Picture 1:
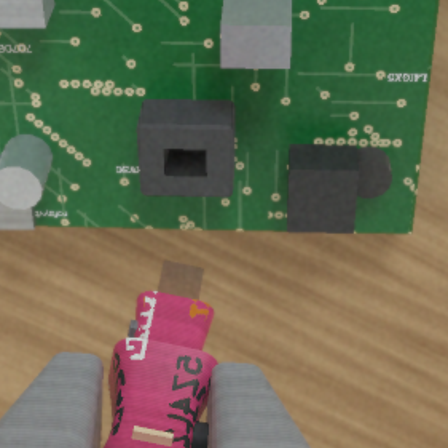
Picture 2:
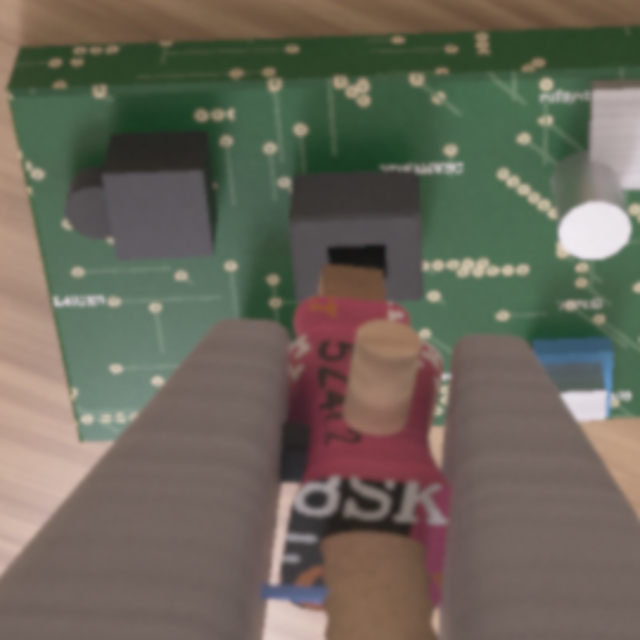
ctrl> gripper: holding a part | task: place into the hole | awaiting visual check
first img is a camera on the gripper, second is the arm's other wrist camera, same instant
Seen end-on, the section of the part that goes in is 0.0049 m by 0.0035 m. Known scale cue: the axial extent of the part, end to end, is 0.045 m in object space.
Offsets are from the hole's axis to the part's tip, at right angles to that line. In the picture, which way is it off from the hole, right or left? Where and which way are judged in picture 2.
left
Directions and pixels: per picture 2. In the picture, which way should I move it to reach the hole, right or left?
right
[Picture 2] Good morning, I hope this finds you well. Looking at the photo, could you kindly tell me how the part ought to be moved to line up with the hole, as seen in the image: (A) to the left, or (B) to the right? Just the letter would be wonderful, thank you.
B
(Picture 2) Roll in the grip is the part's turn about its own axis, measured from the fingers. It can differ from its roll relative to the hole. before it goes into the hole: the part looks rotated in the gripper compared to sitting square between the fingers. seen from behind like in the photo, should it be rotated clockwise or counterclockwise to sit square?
counterclockwise
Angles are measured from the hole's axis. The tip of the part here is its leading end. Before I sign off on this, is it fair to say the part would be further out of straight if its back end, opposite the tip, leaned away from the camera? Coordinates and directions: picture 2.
No
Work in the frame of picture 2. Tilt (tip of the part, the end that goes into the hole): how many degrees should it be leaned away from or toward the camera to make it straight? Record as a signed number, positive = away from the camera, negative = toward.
-8°
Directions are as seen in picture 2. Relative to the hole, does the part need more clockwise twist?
No.
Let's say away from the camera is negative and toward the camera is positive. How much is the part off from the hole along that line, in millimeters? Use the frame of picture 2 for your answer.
+7.7 mm
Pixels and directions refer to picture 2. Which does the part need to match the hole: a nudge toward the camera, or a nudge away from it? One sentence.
It needs a nudge away from the camera.
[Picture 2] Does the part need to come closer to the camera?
No.
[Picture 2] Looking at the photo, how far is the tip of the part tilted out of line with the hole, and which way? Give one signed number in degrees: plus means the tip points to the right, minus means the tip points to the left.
-3°
